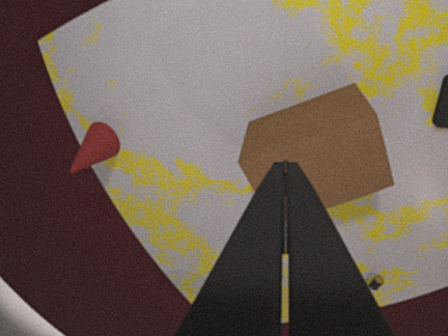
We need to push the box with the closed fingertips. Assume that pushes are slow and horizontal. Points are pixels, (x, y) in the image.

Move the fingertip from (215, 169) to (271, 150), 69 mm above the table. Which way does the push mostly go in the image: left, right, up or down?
right

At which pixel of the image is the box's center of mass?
(316, 152)

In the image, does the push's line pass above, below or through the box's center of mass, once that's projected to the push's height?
Above it

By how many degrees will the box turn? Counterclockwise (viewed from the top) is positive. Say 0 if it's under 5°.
-14
